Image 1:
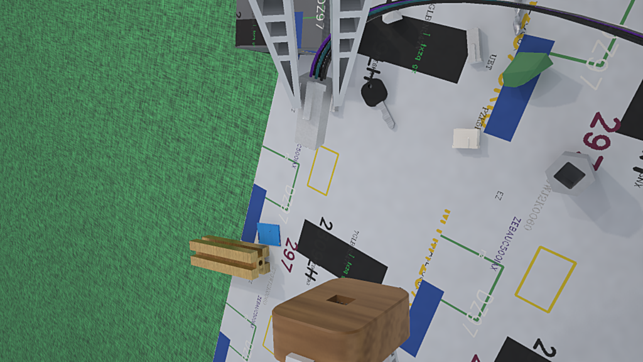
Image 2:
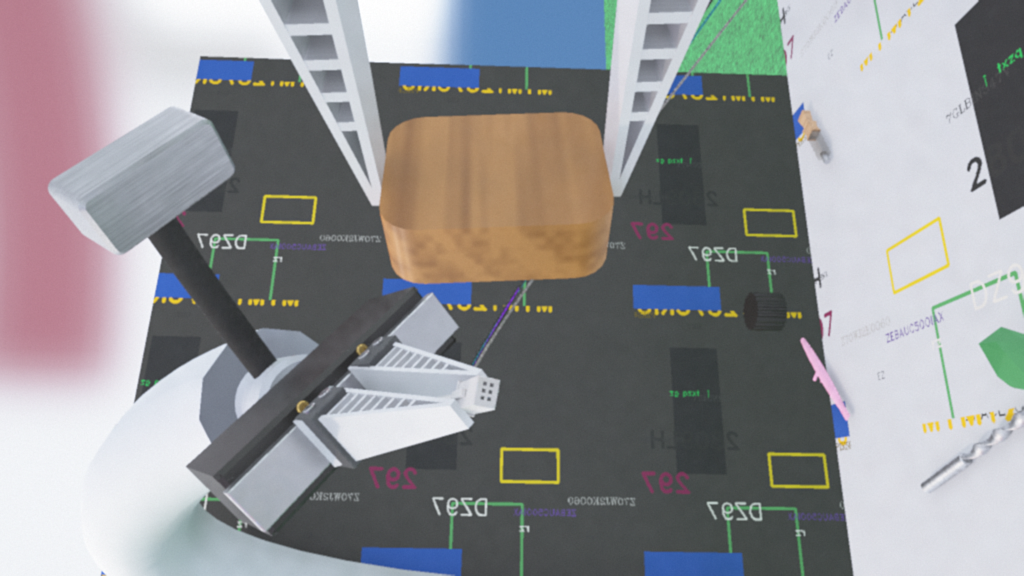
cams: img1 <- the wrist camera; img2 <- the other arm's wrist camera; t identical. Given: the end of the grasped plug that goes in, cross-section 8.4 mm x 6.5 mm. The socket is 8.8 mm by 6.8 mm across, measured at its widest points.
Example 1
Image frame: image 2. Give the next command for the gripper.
Swing the grasped plug's tail end 17.2° right and 27.7° closer to the camera, pivoting on its tip. Twist it 8.6° clockwise, as seen from its tail end. Move the grasped plug 5.1 mm right and 8.0 mm farther from the camera. Then guide it straight in.
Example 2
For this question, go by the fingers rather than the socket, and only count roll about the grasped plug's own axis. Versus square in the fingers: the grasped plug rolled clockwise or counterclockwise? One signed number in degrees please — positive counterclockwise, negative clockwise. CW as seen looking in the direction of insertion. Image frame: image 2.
-31.6
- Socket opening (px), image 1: [341, 299]
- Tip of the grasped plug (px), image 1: [309, 143]
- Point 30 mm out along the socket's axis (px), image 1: [338, 218]
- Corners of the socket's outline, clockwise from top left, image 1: [325, 300], [336, 294], [356, 299], [345, 305]
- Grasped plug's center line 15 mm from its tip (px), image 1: [314, 105]
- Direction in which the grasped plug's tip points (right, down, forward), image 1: [-0.14, 0.81, 0.57]
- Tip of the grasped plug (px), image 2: [486, 392]
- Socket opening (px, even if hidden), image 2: [497, 225]
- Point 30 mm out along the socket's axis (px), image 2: [501, 309]
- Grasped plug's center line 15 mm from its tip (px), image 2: [473, 396]
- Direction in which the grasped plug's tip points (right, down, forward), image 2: [0.31, -0.23, -0.92]
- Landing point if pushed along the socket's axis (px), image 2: [476, 251]
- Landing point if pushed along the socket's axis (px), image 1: [315, 299]
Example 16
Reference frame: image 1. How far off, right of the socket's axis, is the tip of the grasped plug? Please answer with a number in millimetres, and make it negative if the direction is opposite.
-9.4
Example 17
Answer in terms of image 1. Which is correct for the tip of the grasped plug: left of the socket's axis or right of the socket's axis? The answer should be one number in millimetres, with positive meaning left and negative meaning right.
+9.4
